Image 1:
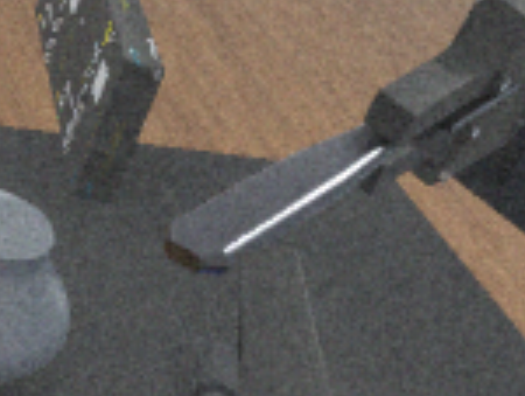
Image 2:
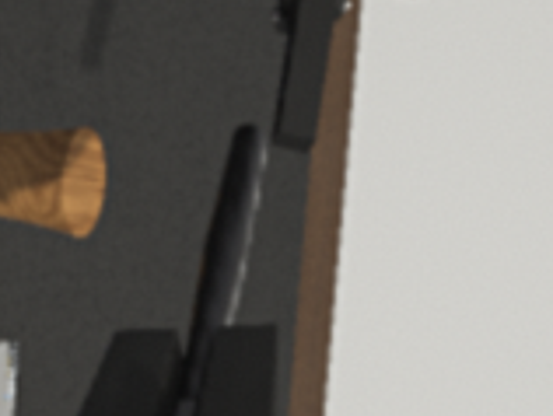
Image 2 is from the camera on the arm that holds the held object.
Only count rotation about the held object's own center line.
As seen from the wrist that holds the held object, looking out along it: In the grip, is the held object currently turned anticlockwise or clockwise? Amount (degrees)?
clockwise, 15°
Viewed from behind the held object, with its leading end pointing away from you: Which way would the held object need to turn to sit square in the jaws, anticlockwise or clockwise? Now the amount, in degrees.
anticlockwise, 15°
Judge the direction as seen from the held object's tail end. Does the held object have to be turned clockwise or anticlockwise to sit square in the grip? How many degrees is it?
anticlockwise, 15°
